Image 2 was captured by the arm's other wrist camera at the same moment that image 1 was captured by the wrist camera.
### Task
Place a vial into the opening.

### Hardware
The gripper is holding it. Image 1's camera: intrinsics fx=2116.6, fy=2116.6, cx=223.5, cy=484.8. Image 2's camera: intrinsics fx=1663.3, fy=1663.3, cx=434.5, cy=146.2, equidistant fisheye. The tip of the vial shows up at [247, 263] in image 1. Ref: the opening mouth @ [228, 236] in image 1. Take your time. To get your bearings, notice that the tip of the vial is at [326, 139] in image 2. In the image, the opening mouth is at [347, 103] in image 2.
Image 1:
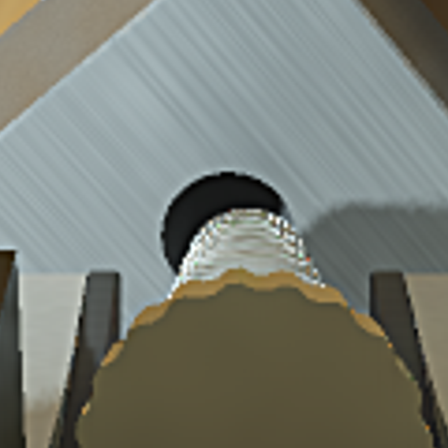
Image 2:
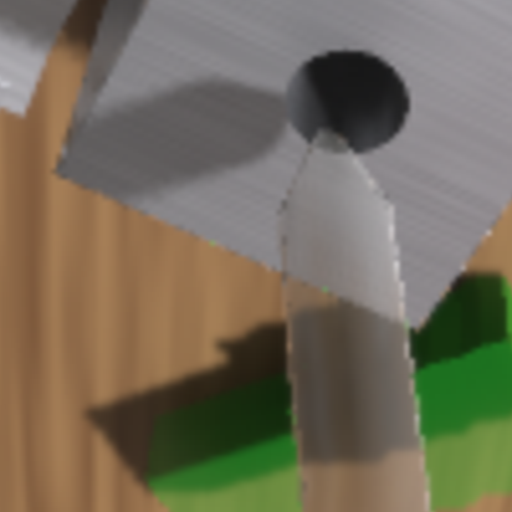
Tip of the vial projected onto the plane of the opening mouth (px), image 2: [329, 105]
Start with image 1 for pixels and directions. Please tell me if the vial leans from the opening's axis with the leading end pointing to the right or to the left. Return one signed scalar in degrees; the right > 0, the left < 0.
0
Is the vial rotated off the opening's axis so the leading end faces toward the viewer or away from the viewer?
Away
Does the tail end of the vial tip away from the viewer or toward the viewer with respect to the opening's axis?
Toward
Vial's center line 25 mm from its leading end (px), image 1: [248, 288]
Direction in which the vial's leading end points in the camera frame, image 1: [0.01, -0.17, 0.99]
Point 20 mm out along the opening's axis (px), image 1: [228, 330]
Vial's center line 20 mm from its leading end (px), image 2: [347, 338]
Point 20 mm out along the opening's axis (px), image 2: [338, 245]
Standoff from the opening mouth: 5.3 mm
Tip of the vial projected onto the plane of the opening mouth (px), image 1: [246, 240]
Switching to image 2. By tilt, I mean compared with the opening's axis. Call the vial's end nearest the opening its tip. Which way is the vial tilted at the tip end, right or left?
Left
